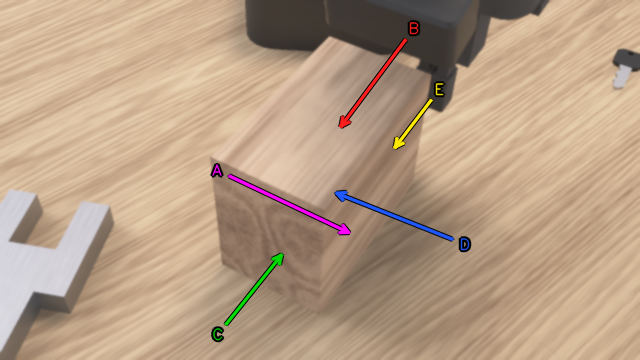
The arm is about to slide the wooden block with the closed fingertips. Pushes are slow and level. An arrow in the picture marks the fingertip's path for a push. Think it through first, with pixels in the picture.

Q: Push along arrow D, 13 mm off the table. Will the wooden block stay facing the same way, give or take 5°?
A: Center of mass: (324, 171)
Path: (451, 239) to (336, 193)
Looking along the push, its line passes 11 mm right of the center of mass.
Pushing on the right turns it counterclockwise.
Answer: No
